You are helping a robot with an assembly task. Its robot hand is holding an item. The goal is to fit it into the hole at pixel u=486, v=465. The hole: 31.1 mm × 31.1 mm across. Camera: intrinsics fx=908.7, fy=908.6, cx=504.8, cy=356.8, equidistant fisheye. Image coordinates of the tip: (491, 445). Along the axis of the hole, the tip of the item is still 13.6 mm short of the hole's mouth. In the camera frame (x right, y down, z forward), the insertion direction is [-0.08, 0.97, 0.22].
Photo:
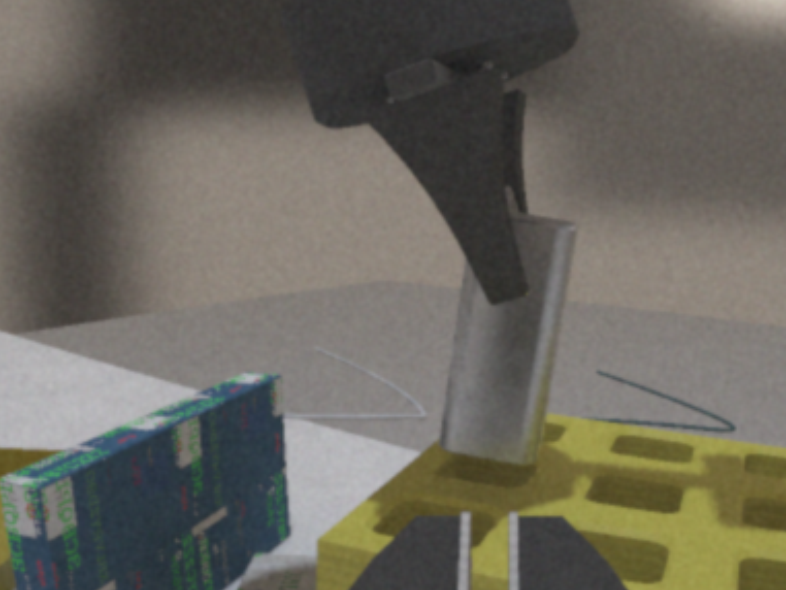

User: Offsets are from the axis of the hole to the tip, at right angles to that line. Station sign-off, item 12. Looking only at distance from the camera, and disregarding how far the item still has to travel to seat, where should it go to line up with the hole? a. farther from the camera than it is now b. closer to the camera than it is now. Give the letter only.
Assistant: a
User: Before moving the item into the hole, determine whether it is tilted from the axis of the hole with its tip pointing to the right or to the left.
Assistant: left
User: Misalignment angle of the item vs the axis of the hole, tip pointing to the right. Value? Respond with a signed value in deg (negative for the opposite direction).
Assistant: -4
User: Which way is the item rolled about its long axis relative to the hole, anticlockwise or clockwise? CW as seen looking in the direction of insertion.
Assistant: anticlockwise
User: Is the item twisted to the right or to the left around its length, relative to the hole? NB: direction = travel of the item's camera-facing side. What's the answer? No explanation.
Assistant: right
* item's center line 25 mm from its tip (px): (503, 369)
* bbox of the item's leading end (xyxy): [438, 425, 539, 468]
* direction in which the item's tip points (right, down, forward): [-0.15, 0.96, 0.22]
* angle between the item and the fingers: 27°
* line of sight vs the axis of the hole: 70°
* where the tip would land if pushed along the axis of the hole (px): (487, 485)
